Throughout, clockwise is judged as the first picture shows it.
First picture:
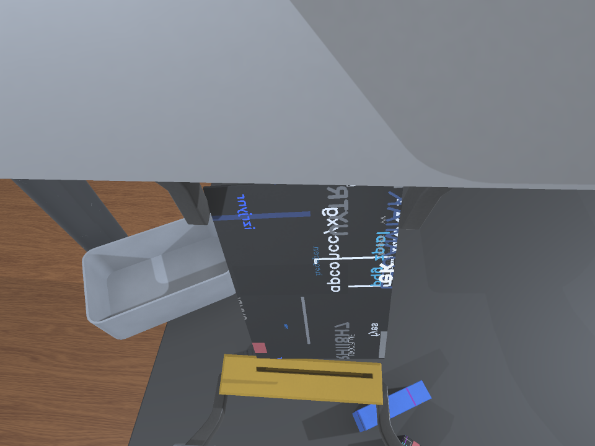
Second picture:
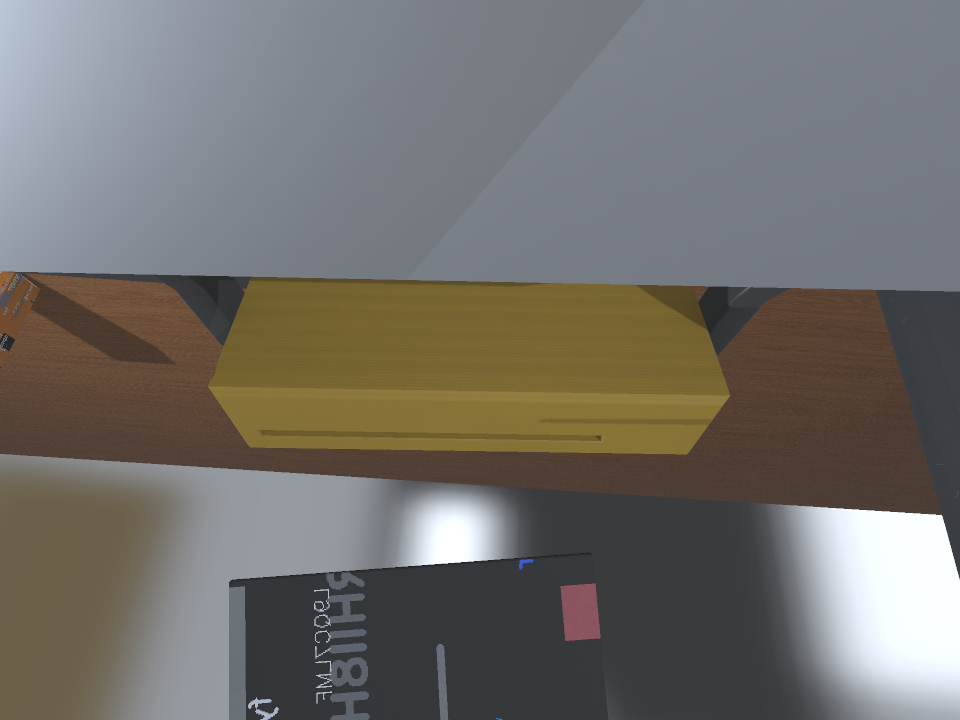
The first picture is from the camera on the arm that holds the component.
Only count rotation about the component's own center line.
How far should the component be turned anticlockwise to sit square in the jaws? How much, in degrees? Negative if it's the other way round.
+2
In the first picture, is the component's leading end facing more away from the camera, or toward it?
away
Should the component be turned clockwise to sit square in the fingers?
no
